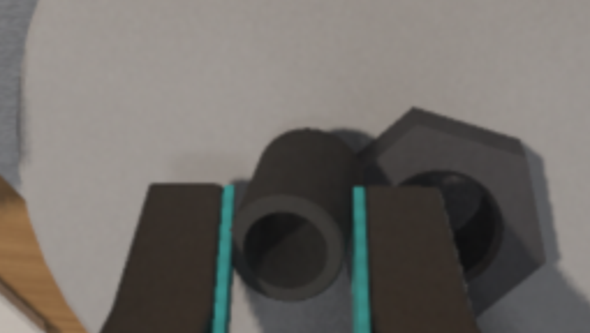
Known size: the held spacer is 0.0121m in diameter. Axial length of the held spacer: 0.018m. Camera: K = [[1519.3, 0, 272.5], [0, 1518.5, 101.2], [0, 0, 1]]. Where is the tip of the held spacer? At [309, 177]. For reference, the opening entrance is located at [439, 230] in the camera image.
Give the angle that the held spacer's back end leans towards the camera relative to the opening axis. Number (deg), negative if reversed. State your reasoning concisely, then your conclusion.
Leading end at [309, 177]
10 mm back along its center line: [296, 215]
If it were straight, that would be at [310, 210]
The difference has a component of 3.7 px farther from the camera
At about 8.79 px/mm, that's 3.7 / 8.79 = 0.4 mm
Its back end leans asin(0.4 / 10) = 2° that way, so its leading end points closer to the camera
Answer: -2

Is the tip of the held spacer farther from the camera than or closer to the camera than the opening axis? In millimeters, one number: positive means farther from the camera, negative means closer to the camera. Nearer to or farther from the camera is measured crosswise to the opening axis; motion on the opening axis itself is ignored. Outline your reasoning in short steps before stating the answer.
Leading end at [309, 177], opening at [439, 230]
Gap along the axis ≈ 4.2 mm
Pushed straight in, it lands at [309, 164]
Its miss has a component of 80.5 px closer to the camera
Scale that way ≈ 8.08 px/mm
Offset = 80.5 / 8.08 = 10.0 mm
Answer: -10.0

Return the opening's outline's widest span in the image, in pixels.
114 px

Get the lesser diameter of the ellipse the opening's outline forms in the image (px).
104 px

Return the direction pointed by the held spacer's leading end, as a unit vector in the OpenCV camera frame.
[0.16, -0.36, 0.92]
